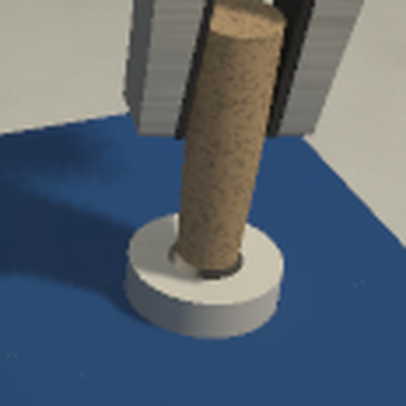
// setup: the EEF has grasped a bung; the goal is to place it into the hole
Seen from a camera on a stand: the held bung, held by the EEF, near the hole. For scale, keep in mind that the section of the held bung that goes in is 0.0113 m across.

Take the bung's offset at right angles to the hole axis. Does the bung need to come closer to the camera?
No.
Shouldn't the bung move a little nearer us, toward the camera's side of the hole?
No
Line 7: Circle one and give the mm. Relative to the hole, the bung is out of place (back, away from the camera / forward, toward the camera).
Forward, toward the camera, 3.0 mm
